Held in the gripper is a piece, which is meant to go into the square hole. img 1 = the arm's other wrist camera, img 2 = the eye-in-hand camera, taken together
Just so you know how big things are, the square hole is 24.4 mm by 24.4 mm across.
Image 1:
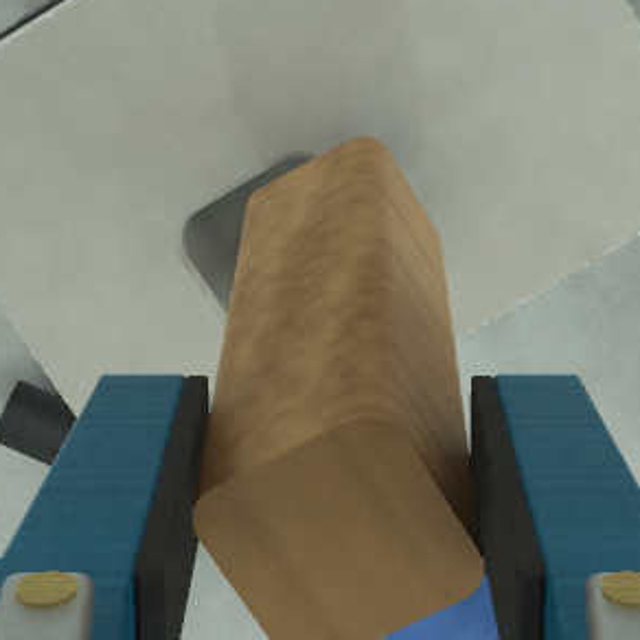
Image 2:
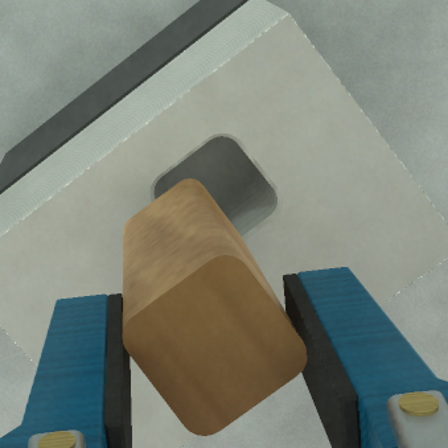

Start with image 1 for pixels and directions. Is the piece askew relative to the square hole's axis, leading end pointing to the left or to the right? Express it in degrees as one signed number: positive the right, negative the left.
0
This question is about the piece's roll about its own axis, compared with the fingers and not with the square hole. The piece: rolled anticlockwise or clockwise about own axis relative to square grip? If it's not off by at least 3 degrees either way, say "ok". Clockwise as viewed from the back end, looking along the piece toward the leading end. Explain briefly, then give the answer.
Across its leading end, its midline runs from (276, 262) to (413, 191)
Square in the fingers, that would run from (265, 227) to (423, 227)
So it's rolled about 30° anticlockwise
So: Anticlockwise
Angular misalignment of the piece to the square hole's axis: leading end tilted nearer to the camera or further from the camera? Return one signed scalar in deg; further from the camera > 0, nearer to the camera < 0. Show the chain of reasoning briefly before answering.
If it were straight, the piece would be seen about 16° from end-on
It's seen about 24° from end-on
Its back end leans 24 - 16 = 8° further from the camera, so its leading end points nearer to the camera
So: -8
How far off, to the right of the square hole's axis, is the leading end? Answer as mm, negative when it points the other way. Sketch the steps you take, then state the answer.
Leading end at (344, 227), square hole at (281, 255)
Gap along the axis ≈ 7.5 mm
Pushed straight in, it lands at (344, 213)
Its miss has a component of 60.0 px to the right
Scale that way ≈ 6.71 px/mm
Offset = 60.0 / 6.71 = 8.9 mm
So: 8.9
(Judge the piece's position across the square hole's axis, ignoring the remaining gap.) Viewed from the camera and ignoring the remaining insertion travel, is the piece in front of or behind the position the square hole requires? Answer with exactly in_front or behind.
in_front
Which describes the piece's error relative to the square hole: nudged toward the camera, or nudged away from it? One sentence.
It's nudged toward the camera.
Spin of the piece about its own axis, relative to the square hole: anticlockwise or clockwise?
Clockwise
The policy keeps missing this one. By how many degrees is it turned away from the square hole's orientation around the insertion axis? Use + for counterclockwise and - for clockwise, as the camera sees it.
-2°
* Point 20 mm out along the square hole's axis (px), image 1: (275, 299)
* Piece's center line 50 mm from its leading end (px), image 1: (341, 407)
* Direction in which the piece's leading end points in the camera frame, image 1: [0.01, -0.31, 0.95]
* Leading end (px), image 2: (183, 237)
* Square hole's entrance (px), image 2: (216, 197)
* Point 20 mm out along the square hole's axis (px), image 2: (225, 224)
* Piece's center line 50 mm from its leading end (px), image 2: (200, 298)
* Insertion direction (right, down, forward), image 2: [0.00, -0.21, 0.98]
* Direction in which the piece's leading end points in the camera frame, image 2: [0.00, -0.08, 1.00]
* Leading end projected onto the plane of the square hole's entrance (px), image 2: (180, 227)
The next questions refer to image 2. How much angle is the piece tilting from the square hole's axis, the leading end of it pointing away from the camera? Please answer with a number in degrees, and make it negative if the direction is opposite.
7
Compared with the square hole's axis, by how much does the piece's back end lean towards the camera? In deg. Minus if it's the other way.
7
